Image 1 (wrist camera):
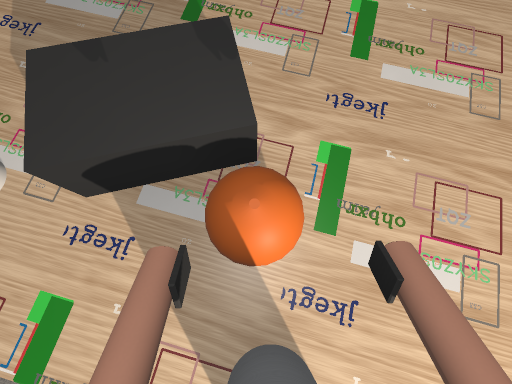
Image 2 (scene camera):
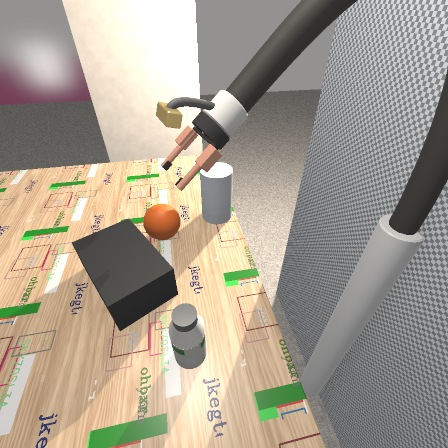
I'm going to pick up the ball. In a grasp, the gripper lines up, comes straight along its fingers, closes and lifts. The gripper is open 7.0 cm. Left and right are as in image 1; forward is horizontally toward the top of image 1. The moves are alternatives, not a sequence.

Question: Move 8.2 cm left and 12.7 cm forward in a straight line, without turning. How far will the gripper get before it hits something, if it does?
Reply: All the way

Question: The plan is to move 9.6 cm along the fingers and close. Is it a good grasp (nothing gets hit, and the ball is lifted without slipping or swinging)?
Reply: No.

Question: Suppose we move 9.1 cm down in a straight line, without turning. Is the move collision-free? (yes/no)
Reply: no
